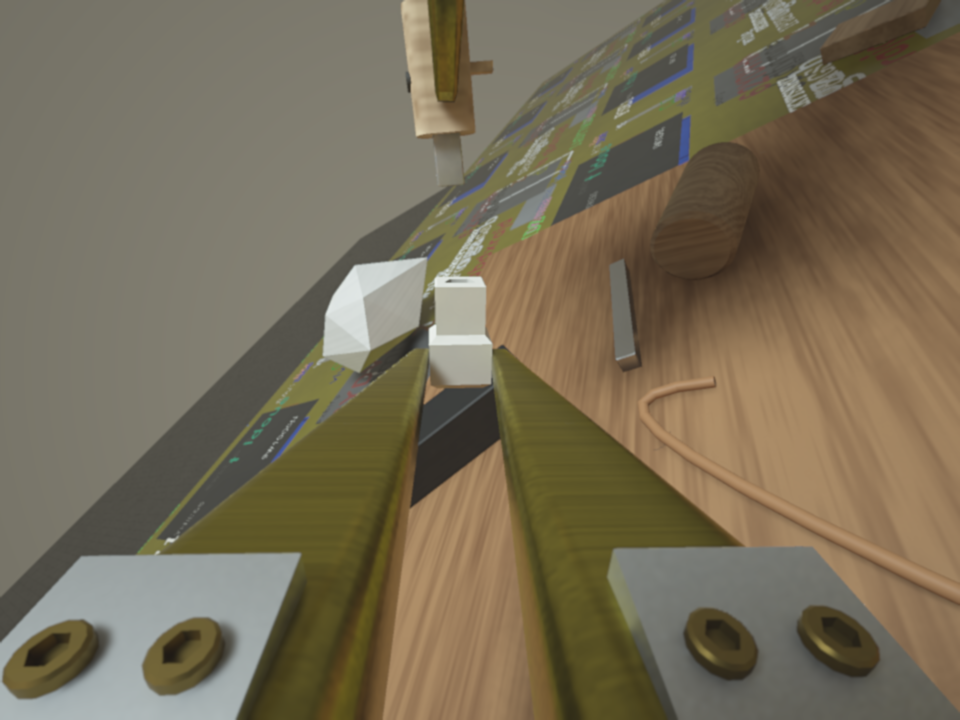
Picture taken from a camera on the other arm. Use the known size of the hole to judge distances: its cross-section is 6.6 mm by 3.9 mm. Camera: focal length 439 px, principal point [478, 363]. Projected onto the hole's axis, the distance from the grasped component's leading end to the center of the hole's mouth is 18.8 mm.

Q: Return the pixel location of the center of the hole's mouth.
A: [459, 280]

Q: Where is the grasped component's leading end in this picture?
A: [451, 185]

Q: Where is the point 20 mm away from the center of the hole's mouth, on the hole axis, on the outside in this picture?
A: [459, 180]

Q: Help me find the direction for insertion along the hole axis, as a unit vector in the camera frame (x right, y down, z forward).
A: [-0.02, 0.92, 0.40]

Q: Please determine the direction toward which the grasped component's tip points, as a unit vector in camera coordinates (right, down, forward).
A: [0.09, 0.94, 0.34]

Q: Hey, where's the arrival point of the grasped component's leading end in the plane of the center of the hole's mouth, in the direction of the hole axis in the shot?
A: [451, 270]

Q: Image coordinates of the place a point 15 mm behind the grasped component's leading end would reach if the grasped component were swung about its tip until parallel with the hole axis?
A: [450, 107]

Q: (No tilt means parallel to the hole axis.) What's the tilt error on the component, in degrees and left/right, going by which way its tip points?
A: 6° right

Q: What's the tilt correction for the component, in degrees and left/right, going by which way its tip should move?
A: 6° left

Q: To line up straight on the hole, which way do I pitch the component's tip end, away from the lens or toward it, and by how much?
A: Away from the lens, 4°

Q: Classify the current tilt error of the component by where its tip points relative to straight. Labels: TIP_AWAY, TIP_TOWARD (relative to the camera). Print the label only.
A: TIP_TOWARD

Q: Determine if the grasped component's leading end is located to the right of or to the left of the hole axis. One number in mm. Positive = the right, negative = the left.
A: -1.8

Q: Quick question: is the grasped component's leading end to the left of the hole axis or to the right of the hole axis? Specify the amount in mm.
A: left, 1.8 mm

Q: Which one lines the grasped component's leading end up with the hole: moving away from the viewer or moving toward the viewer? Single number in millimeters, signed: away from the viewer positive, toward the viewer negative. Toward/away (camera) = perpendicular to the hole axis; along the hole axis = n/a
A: -10.3

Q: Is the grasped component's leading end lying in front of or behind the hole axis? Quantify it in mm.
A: behind, 10.3 mm
